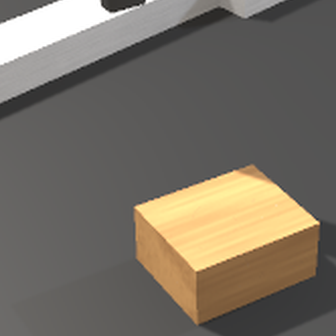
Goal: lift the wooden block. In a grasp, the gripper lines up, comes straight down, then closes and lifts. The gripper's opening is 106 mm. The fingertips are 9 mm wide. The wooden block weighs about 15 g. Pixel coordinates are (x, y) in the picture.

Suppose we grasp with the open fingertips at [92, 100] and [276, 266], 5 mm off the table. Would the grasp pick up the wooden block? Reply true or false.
false
